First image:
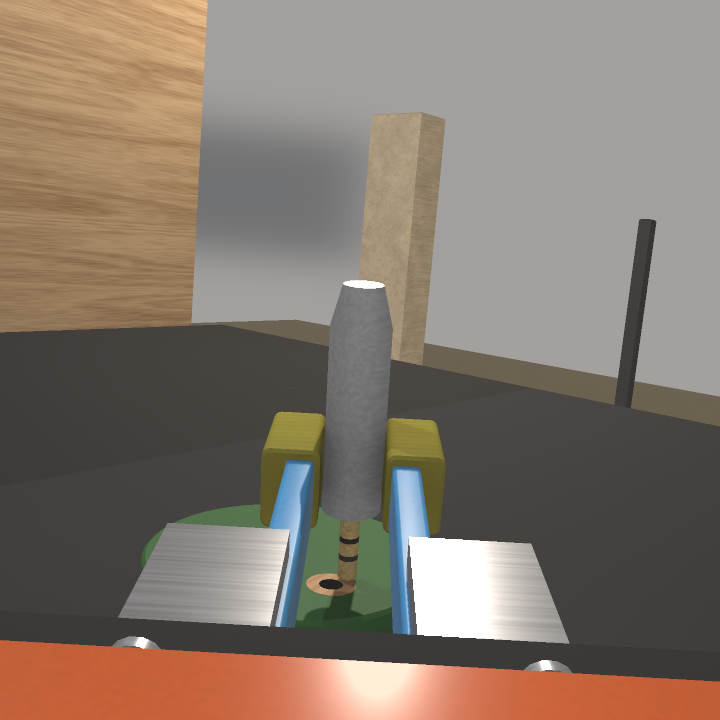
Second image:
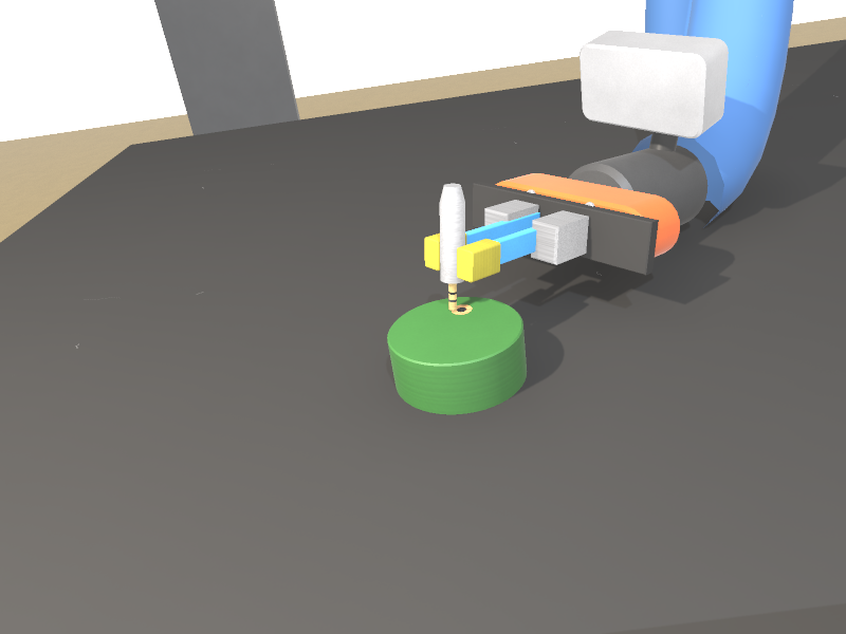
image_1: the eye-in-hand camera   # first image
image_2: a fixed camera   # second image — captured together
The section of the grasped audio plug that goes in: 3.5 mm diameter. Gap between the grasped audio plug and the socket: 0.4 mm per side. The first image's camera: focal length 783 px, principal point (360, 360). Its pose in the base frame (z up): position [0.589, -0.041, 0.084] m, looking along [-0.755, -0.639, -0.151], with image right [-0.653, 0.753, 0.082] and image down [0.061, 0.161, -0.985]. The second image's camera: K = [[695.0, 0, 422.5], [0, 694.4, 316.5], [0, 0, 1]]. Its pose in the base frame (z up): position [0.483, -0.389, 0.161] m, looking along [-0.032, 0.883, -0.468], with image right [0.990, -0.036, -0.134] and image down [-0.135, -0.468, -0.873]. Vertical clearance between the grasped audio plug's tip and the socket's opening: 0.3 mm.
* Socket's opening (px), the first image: (331, 584)
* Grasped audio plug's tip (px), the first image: (346, 577)
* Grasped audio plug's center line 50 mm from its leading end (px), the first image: (362, 306)
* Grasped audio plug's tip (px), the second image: (452, 309)
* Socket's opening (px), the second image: (461, 309)
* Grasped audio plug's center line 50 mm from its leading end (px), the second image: (452, 194)
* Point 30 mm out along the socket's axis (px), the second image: (453, 244)
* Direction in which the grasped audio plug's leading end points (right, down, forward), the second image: [0.02, 0.91, 0.41]
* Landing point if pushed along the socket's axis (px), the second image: (452, 310)
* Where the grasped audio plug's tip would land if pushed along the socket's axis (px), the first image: (346, 579)

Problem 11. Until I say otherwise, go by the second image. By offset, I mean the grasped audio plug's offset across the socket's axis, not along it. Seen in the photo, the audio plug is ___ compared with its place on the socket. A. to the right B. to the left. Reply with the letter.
B

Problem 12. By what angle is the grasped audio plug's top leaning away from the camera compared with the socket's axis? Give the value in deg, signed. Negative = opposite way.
4

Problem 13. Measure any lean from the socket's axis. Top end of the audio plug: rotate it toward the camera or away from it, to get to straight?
Toward

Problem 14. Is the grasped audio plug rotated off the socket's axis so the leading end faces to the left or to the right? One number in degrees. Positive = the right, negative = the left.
-7

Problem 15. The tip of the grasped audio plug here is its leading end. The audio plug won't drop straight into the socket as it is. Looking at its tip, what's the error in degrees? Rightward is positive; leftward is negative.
-7°

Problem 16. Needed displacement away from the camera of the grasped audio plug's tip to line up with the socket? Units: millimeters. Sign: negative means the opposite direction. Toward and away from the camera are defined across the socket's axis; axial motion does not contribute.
-0.3
